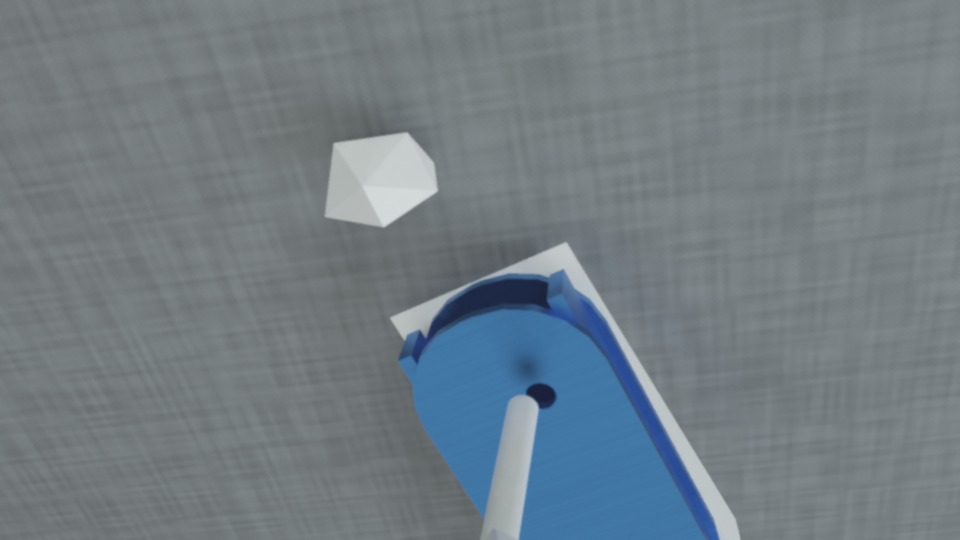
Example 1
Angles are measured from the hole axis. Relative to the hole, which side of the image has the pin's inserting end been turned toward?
Right
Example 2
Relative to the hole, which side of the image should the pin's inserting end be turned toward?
Left
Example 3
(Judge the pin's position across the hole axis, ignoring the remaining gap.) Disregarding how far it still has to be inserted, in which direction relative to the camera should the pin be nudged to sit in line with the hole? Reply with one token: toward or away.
away
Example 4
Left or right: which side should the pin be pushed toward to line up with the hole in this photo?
right
